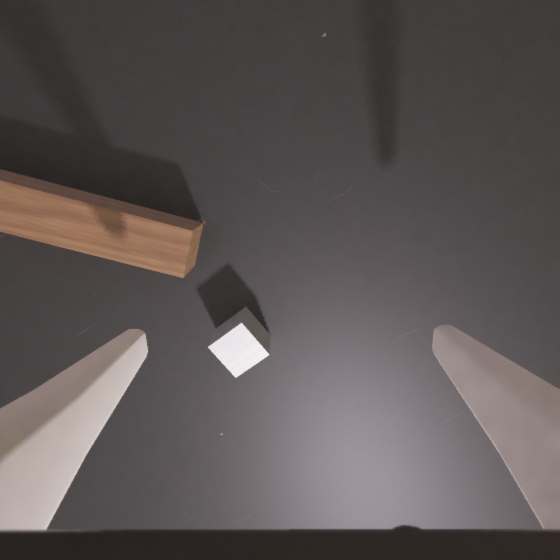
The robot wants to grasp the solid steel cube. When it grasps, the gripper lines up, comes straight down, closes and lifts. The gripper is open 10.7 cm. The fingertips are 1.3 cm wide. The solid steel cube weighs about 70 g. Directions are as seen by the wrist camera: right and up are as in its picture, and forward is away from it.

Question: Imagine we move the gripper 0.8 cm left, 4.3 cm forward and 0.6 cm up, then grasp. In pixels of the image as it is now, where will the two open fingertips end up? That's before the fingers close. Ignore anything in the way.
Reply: (161, 316) and (379, 313)

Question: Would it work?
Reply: No

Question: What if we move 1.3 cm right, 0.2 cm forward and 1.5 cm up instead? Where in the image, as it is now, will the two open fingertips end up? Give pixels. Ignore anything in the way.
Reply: (183, 302) and (465, 299)

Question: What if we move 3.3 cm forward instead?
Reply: (172, 330) and (404, 327)
